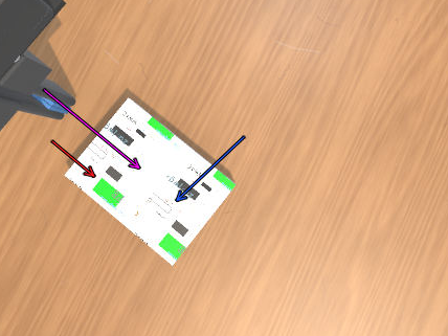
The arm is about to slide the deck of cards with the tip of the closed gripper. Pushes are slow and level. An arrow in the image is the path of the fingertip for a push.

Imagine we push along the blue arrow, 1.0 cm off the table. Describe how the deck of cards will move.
It slides, and turns clockwise by about 25° (seen from above).
